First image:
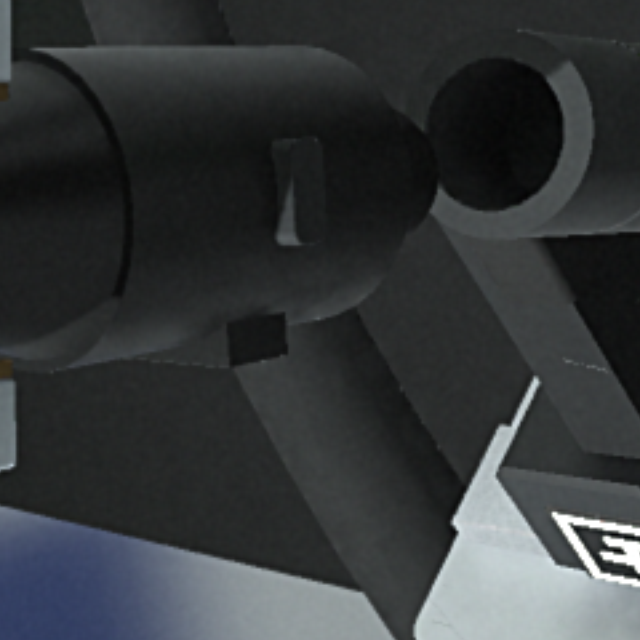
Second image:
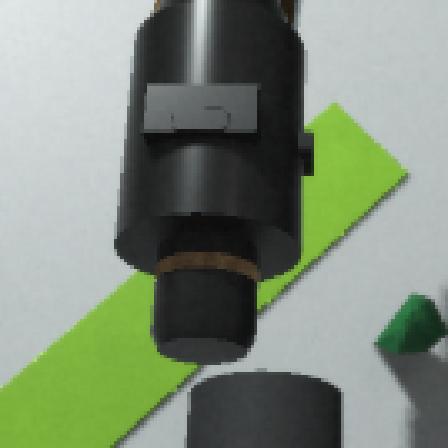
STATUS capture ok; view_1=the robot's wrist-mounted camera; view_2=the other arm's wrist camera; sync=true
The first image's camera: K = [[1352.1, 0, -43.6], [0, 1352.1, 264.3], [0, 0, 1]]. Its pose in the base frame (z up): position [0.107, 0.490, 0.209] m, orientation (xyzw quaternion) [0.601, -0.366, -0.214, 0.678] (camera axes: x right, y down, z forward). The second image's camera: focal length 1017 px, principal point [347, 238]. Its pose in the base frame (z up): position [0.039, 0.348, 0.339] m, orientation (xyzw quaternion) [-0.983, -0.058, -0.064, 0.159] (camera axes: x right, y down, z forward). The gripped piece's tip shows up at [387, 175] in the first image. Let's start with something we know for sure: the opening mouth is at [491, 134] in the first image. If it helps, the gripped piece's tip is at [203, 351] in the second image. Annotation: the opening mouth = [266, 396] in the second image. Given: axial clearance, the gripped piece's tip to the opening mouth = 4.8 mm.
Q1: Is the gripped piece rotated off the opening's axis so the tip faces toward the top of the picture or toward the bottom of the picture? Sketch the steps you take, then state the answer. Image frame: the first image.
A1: Tip at [387, 175]
30 mm back along its center line: [163, 197]
If it were straight, that would be at [162, 175]
The difference has a component of 21.7 px toward the bottom of the picture
At about 12.21 px/mm, that's 21.7 / 12.21 = 1.8 mm
Its back end leans asin(1.8 / 30) = 3° that way, so its tip points toward the top of the picture
=> up
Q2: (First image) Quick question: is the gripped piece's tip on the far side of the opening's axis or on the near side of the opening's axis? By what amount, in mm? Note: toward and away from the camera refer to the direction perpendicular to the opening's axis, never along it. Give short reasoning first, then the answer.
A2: The first image: tip at [387, 175], opening at [491, 134]
The second image: tip at [203, 351], opening at [266, 396]
Let g be the gap along the axis, d the offset away from the first image's camera, and s the offset downward in the first image
s ≈ 3.9 mm
In the first image it looks 9.0 mm out along the axis: 0.53 g + 0.85 d - 0.02 s = 9.0
In the second image it looks 5.4 mm out along the axis: 0.95 g - 0.05 d + 0.31 s = 5.4
Solving: g = 4.8 mm, d = 7.7 mm
=> far side, 7.7 mm
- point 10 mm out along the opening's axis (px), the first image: [427, 132]
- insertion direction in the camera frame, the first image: [0.80, -0.04, 0.59]
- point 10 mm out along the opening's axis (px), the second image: [269, 323]
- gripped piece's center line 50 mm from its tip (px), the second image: [222, 25]
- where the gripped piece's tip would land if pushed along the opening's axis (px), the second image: [200, 388]
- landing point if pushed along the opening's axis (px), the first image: [417, 174]
